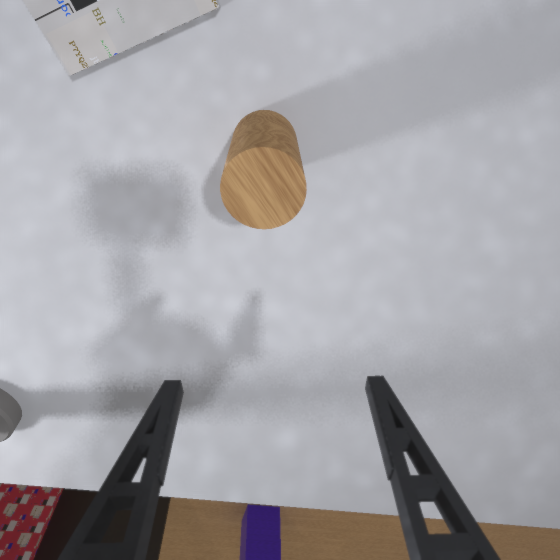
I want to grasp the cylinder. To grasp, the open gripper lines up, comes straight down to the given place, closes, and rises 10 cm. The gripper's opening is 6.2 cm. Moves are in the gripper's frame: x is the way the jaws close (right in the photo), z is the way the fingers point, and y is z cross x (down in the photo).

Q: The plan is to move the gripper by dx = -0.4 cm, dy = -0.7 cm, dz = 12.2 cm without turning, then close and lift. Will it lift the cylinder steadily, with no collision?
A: No.

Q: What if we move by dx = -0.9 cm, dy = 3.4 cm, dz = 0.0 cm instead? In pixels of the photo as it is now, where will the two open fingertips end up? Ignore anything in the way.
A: [171, 444] and [331, 440]

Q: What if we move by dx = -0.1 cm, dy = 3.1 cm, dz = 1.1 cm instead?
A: [196, 414] and [349, 411]

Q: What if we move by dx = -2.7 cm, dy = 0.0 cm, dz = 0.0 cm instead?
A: [100, 387] and [285, 383]

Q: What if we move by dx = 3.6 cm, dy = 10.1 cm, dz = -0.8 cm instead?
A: [287, 536] and [417, 532]
